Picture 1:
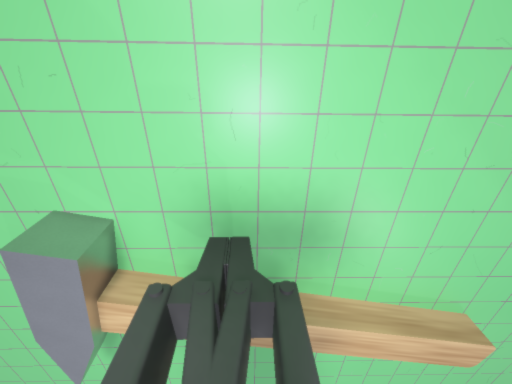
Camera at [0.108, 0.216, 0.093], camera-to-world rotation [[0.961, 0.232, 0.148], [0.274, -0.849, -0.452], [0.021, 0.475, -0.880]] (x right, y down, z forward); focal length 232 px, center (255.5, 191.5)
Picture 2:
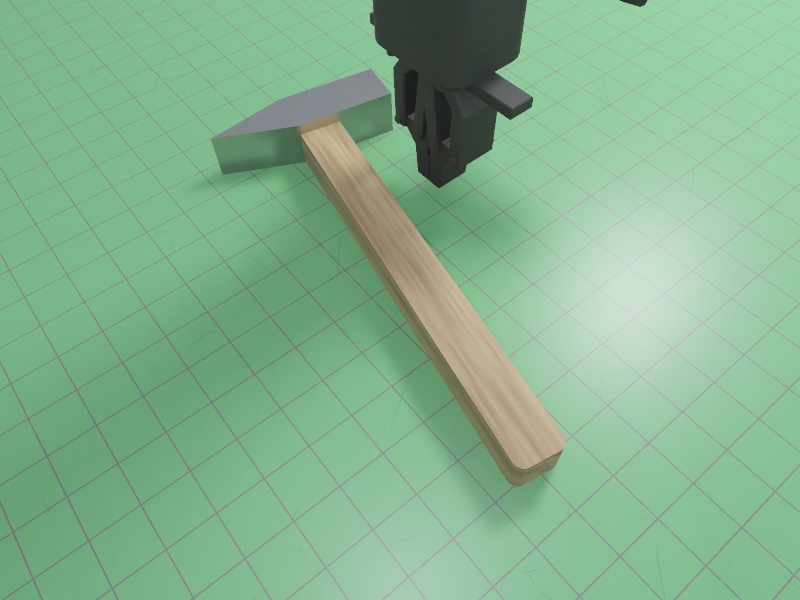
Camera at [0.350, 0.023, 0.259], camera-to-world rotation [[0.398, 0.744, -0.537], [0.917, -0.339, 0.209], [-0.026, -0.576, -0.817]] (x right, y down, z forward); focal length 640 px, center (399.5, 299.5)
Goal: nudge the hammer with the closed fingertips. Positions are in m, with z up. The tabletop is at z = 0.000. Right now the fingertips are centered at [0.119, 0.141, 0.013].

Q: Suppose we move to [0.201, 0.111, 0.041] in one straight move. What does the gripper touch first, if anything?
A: Nothing

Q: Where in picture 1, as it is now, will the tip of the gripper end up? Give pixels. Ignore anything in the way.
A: [383, 377]

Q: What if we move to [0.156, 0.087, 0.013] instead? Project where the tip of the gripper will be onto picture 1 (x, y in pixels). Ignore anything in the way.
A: [271, 333]

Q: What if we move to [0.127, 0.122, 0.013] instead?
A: [237, 284]
